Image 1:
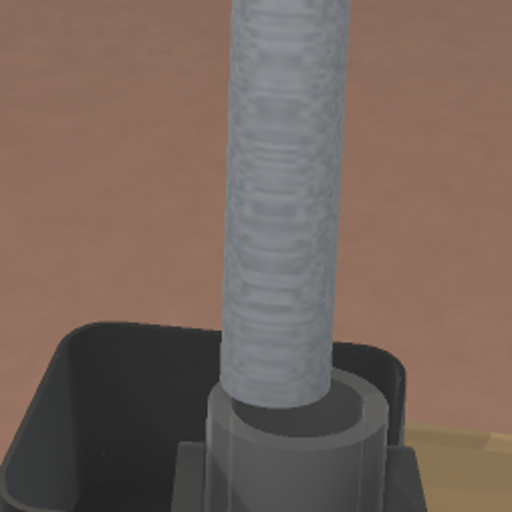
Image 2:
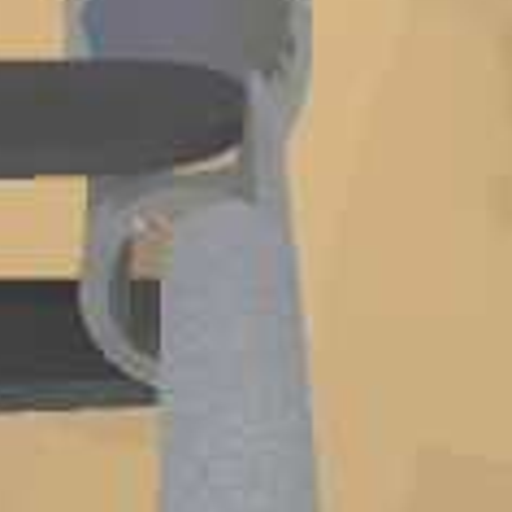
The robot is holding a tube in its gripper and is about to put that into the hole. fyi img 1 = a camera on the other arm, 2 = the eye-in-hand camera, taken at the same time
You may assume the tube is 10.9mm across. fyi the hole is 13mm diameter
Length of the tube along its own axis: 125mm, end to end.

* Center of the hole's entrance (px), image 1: (298, 403)
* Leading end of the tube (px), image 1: (275, 381)
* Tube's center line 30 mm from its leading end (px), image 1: (287, 88)
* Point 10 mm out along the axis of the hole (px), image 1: (302, 308)
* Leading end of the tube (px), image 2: (229, 266)
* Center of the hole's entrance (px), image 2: (188, 290)
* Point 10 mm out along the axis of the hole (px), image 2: (189, 340)
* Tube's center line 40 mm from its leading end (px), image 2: (237, 487)
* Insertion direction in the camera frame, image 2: [-0.02, -0.34, 0.94]
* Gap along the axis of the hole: 0.6 mm
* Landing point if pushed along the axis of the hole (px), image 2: (229, 263)
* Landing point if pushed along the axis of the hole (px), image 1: (275, 386)

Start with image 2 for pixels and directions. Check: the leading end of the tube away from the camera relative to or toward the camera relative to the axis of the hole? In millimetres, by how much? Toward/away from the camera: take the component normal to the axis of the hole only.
Toward, 2.2 mm

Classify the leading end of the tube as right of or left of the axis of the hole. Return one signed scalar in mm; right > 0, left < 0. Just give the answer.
3.3

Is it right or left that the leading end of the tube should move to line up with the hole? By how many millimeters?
Left, 3.3 mm
